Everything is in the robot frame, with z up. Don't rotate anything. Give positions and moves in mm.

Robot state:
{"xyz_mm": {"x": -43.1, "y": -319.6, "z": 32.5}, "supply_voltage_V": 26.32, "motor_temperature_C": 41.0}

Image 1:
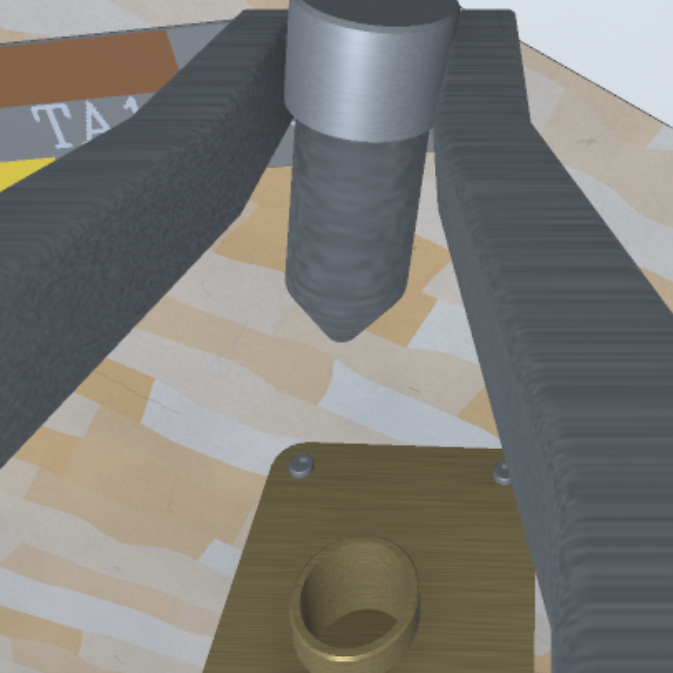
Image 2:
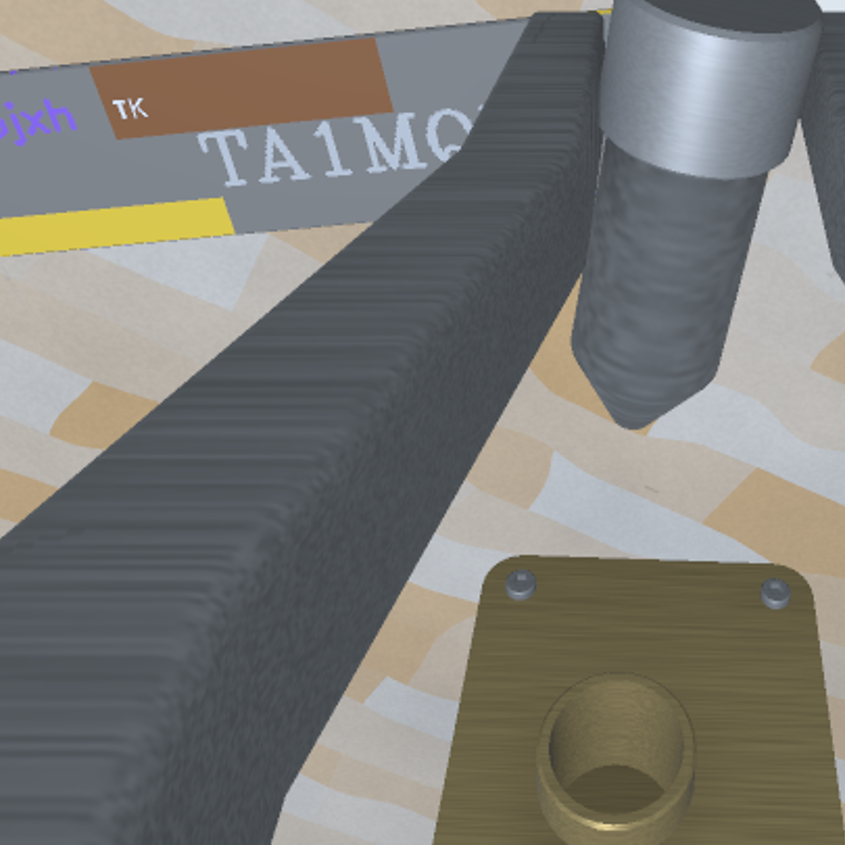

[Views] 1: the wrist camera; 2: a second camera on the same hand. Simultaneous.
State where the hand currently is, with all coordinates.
{"x": -43.1, "y": -319.6, "z": 32.5}
